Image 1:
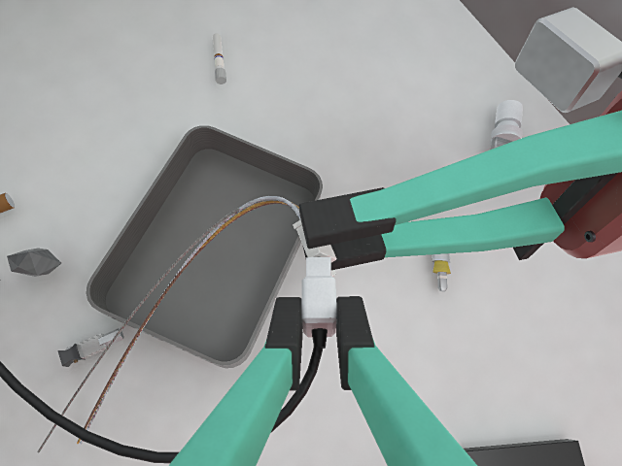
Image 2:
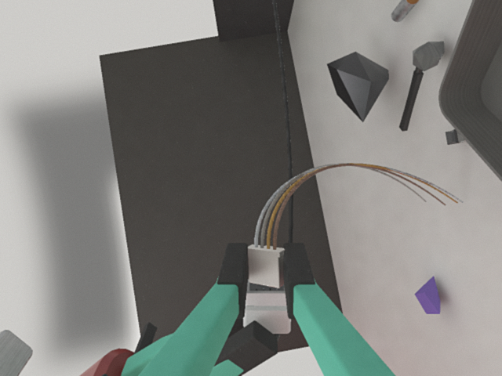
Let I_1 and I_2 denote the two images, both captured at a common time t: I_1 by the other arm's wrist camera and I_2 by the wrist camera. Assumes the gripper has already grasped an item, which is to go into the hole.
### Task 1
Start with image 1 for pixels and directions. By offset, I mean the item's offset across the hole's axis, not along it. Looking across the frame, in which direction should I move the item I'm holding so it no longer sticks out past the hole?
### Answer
To the left.
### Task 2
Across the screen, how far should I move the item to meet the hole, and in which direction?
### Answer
1.8 mm to the left
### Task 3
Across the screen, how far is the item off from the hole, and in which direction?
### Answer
1.8 mm to the right
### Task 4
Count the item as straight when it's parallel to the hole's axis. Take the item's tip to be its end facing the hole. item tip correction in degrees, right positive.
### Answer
-20.3
